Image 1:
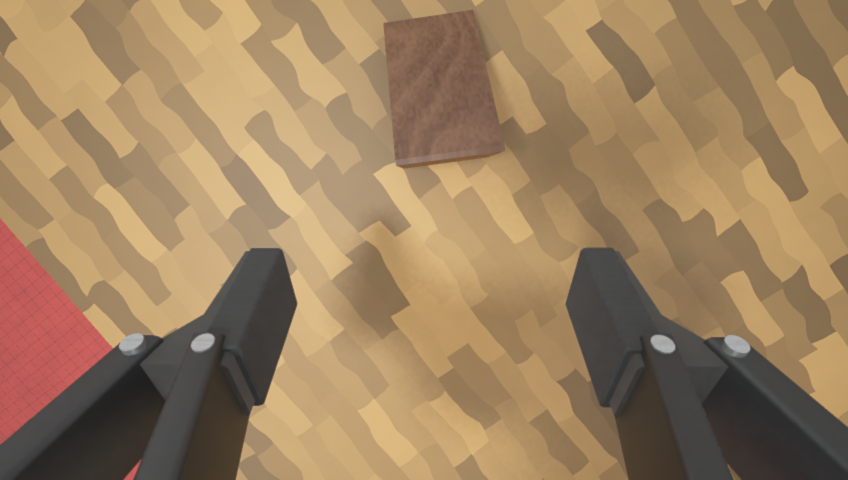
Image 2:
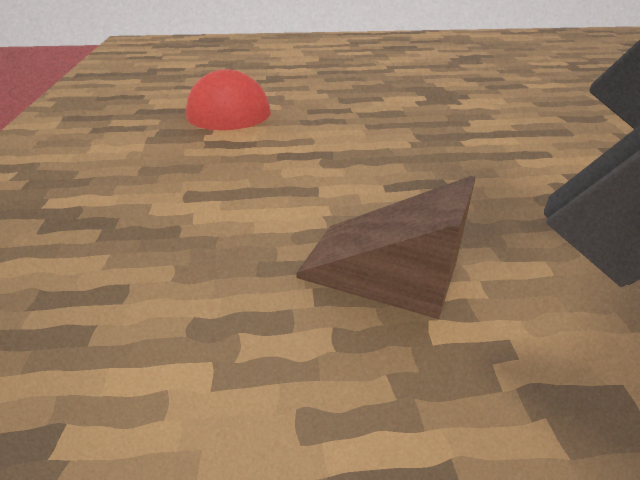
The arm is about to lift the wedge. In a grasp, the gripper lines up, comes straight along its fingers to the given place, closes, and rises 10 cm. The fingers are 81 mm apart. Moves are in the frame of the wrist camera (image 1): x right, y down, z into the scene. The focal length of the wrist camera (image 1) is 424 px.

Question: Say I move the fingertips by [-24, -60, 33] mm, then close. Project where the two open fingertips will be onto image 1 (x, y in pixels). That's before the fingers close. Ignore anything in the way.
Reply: [255, 106] and [475, 105]

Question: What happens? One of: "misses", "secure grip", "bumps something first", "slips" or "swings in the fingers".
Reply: bumps something first

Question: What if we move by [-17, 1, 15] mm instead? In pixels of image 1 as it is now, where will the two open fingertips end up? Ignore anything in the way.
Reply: [252, 277] and [502, 277]

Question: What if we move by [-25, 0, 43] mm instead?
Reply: [262, 267] and [469, 267]

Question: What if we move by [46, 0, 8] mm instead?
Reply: [448, 275] and [714, 275]

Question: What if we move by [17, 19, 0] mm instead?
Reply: [348, 344] and [630, 345]

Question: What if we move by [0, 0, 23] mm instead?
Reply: [312, 271] and [548, 271]

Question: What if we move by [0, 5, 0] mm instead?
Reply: [291, 294] and [572, 294]

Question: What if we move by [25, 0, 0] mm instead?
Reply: [377, 277] and [659, 277]

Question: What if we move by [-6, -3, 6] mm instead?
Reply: [277, 266] and [544, 266]
